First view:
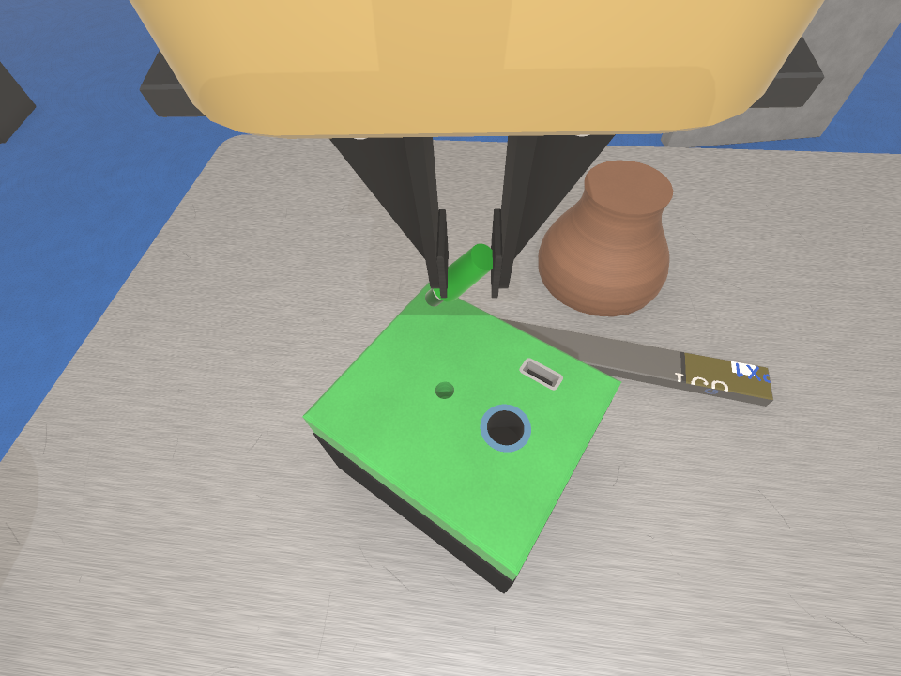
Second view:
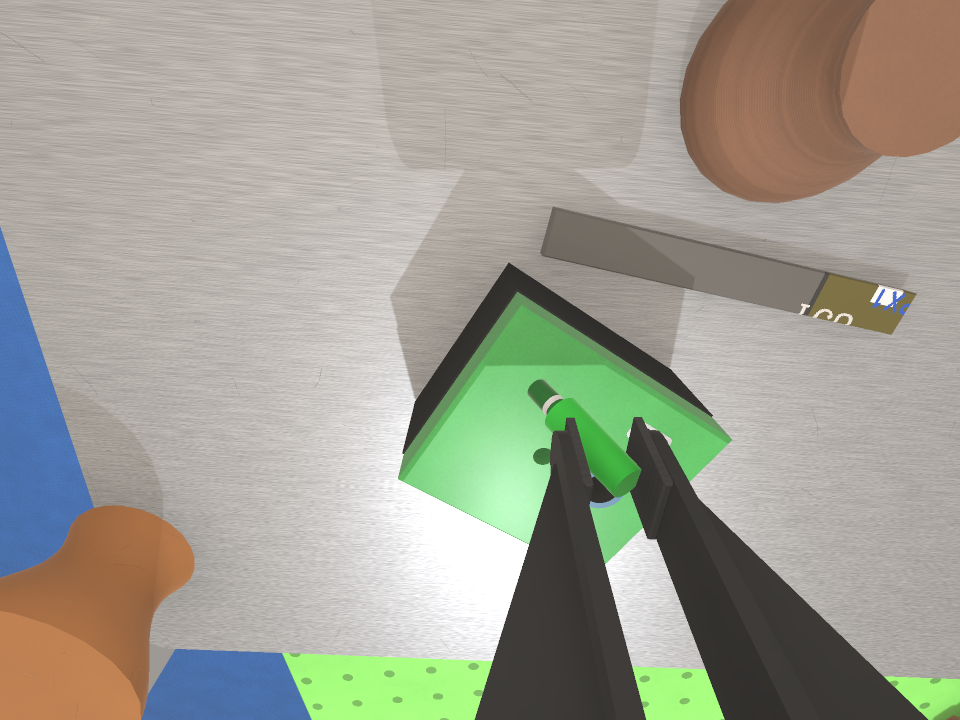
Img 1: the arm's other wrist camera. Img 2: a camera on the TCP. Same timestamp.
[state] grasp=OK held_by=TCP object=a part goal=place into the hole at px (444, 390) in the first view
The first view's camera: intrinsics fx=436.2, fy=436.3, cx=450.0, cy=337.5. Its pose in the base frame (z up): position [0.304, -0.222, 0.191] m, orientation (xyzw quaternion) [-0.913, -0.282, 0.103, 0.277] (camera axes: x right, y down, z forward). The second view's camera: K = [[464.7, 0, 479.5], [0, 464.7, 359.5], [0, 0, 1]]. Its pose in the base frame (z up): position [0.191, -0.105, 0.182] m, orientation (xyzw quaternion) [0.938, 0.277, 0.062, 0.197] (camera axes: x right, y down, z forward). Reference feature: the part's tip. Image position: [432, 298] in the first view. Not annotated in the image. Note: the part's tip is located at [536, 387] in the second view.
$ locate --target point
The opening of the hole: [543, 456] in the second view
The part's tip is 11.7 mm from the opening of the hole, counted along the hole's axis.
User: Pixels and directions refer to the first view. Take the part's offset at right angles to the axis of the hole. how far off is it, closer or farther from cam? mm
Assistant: farther, 31.5 mm

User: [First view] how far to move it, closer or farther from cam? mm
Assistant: closer, 31.5 mm

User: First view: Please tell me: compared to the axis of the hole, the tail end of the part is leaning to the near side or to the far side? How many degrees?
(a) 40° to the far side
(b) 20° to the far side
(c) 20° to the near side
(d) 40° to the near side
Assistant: c

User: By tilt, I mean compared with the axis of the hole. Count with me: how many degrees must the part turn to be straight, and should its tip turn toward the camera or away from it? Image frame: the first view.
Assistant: 20 degrees, toward the camera.

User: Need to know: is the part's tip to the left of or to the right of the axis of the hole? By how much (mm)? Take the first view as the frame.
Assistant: left, 1.1 mm

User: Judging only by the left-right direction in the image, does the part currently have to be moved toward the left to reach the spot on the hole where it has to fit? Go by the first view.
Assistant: No

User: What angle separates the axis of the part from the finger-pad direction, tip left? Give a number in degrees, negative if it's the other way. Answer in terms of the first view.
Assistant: 29
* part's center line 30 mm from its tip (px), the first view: [473, 265]
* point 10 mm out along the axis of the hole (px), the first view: [443, 375]
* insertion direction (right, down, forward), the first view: [0.03, 0.56, 0.82]
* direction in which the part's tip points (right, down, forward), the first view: [-0.46, 0.27, 0.85]
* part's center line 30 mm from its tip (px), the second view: [611, 465]
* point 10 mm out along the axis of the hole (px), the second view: [547, 475]
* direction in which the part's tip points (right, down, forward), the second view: [-0.50, -0.56, 0.66]
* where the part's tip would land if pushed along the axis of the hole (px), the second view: [531, 369]
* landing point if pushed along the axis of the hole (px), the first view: [434, 318]
